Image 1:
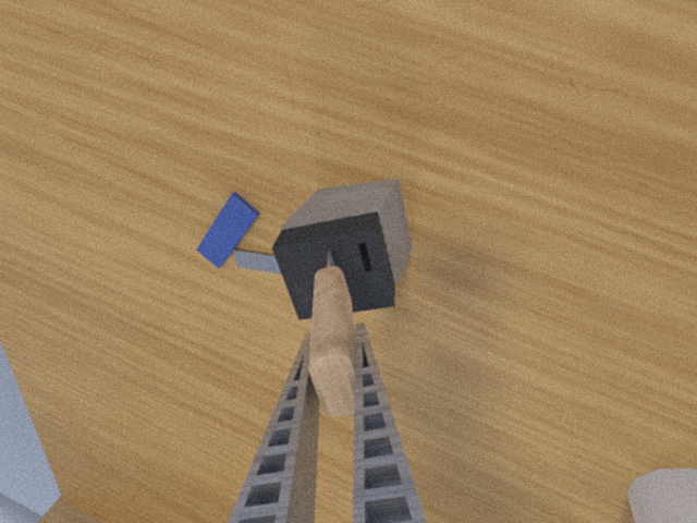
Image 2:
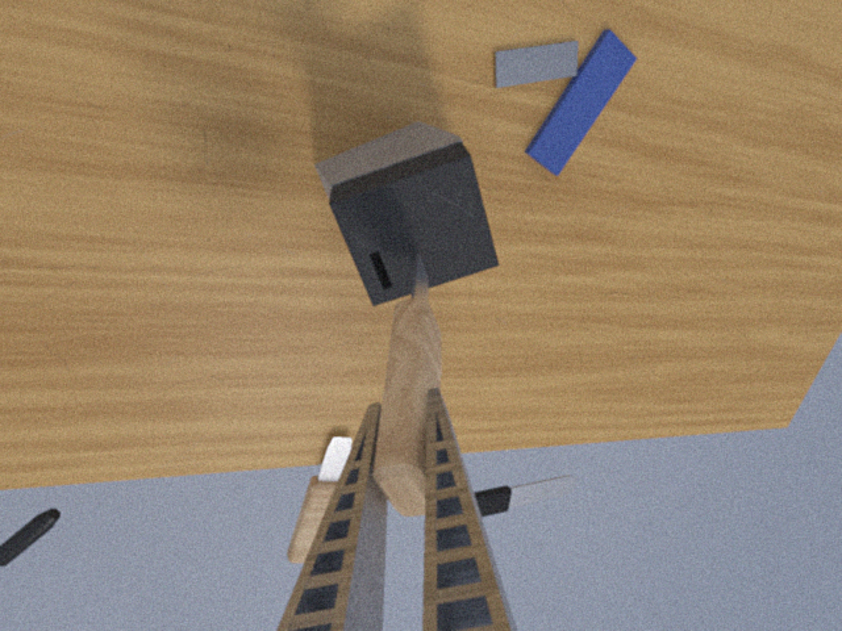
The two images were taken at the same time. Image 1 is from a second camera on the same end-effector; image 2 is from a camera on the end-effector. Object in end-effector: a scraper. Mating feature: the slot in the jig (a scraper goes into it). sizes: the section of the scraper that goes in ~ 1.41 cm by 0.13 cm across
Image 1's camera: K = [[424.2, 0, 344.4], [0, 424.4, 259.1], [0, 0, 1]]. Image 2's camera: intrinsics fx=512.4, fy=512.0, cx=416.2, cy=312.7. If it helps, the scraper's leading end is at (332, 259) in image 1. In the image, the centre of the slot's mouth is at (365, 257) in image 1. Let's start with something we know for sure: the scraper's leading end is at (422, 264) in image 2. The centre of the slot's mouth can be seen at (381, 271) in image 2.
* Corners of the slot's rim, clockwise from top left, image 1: (357, 243), (365, 242), (372, 271), (365, 272)
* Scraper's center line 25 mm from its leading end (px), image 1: (333, 280)
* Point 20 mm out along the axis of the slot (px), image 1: (362, 278)
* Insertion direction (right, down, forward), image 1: [0.11, -0.49, 0.86]
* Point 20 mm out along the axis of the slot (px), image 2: (382, 295)
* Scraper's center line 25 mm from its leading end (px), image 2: (419, 304)
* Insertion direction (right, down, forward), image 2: [-0.09, -0.52, 0.85]
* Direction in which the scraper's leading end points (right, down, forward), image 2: [0.05, -0.64, 0.77]
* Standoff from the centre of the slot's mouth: 1 mm
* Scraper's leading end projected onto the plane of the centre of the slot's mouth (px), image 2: (422, 263)
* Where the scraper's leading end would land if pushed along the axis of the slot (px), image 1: (332, 258)
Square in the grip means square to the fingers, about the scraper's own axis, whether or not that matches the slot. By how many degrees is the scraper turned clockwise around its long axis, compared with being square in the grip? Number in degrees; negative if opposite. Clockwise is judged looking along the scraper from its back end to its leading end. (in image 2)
-0.4
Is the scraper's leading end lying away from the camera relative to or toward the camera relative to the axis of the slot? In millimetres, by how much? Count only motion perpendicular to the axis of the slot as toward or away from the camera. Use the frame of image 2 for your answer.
Toward, 1 mm
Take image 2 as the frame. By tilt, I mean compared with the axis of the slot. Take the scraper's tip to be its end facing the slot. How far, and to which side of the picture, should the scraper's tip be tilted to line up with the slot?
8.9° to the left
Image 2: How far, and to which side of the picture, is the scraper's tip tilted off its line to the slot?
8.9° to the right
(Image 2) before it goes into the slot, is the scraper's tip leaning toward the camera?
yes
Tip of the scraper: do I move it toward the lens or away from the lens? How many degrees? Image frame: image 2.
Away from the lens, 7.5°
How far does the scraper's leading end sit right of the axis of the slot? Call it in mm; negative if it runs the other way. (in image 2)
17
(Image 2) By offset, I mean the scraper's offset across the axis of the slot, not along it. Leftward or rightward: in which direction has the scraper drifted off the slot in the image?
Rightward
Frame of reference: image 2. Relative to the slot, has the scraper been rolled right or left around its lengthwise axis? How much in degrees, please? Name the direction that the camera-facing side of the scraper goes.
Left, 0.9 degrees
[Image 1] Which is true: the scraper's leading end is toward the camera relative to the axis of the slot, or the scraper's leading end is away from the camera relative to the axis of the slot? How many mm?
Away, 4 mm
